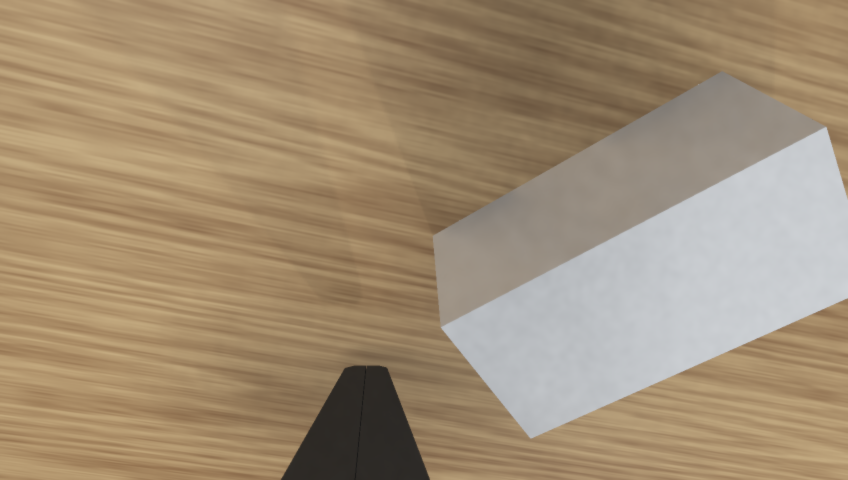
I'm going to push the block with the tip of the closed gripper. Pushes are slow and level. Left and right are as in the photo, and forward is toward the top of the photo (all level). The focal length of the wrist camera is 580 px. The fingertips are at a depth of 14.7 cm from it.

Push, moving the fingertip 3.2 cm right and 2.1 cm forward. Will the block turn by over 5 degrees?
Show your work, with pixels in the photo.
The push goes from [366, 370] to [495, 301].
In the photo, it goes mostly right.
The center of mass is at [624, 258]. Projected to the push's height, it's at [613, 240].
The push's line passes through the center of mass.
Pushing right, through the center of mass, slides it with almost no turn.
Answer: No.
